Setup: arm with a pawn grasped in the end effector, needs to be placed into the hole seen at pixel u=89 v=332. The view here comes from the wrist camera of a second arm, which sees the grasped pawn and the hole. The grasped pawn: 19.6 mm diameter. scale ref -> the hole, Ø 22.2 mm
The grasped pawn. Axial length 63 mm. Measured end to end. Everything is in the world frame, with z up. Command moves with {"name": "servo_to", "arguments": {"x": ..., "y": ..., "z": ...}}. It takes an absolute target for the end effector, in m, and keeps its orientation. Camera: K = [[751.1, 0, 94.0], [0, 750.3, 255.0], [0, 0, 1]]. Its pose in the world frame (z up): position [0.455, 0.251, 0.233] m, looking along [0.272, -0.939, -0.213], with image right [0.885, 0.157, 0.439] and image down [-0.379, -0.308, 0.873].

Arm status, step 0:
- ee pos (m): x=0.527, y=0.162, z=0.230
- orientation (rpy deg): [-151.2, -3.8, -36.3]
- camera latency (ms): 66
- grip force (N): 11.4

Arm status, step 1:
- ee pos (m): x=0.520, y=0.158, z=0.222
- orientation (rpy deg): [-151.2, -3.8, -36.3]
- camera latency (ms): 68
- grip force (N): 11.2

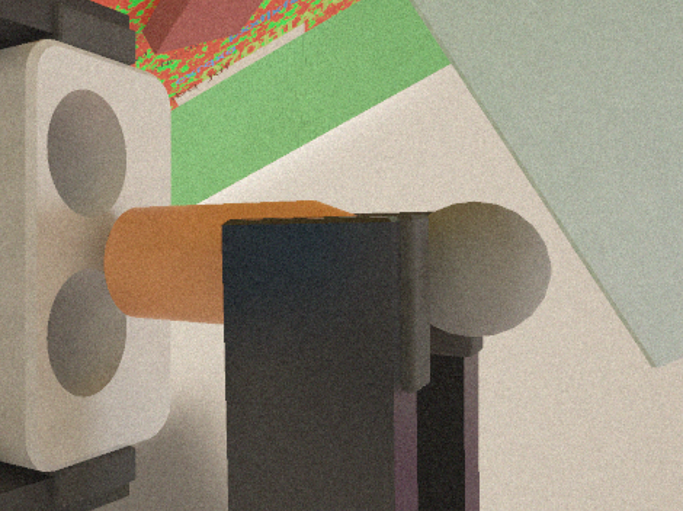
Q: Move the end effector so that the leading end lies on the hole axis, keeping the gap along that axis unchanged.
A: {"name": "servo_to", "arguments": {"x": 0.510, "y": 0.159, "z": 0.232}}
